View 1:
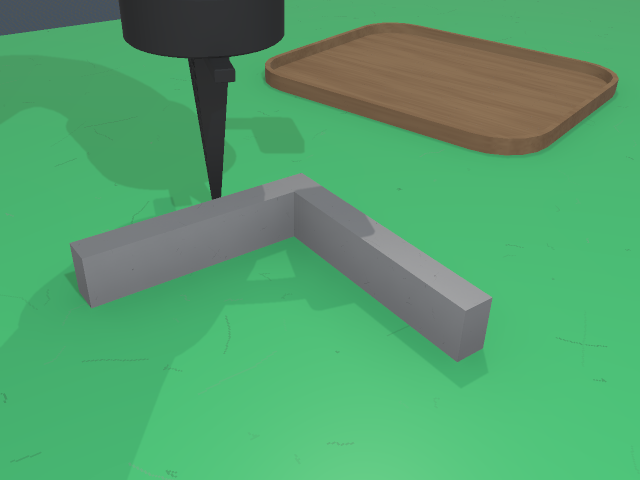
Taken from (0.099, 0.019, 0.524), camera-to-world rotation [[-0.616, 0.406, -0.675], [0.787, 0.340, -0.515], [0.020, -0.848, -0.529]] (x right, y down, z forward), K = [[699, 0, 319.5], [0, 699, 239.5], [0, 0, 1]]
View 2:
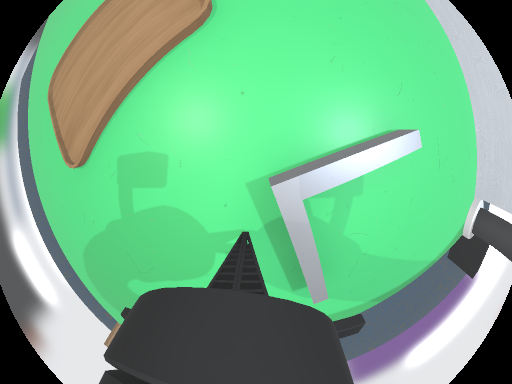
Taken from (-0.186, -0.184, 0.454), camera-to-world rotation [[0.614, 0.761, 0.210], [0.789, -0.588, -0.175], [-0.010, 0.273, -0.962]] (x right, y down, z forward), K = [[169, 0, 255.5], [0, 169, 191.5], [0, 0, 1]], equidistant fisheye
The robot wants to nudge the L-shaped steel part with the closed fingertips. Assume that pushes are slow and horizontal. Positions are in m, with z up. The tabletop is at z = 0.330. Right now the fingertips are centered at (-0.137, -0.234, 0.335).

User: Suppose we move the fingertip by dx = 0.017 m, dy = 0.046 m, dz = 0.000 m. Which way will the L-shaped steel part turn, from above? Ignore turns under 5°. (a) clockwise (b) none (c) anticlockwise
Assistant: b
